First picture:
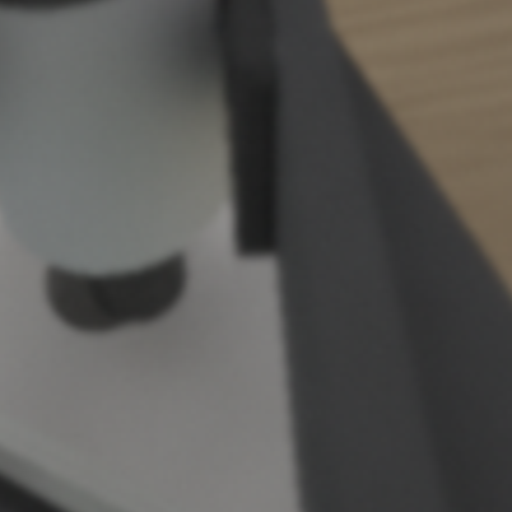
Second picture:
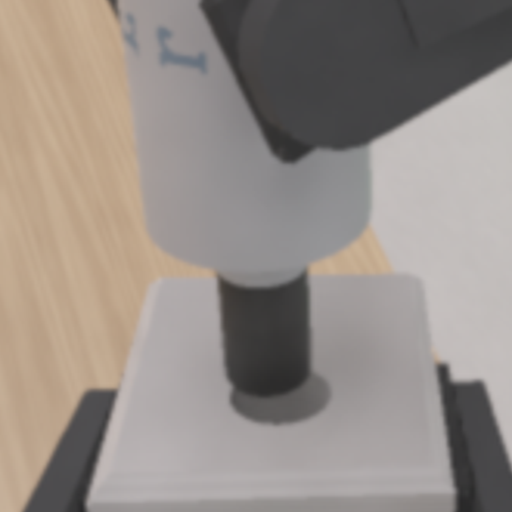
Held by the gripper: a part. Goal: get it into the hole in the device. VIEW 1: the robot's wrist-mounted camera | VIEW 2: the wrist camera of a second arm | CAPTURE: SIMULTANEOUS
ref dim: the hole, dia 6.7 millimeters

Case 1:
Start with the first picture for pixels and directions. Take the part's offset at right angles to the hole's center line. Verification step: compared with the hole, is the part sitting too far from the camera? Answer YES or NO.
NO

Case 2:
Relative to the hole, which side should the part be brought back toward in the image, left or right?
Left

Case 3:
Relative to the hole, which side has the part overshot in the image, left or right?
Right

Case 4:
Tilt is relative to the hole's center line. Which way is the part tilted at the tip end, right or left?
Right

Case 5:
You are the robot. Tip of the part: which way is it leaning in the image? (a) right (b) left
a

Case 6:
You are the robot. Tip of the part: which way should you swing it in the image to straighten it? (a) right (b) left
b

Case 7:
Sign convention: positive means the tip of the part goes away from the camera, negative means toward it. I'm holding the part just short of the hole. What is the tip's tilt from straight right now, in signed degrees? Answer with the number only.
-3
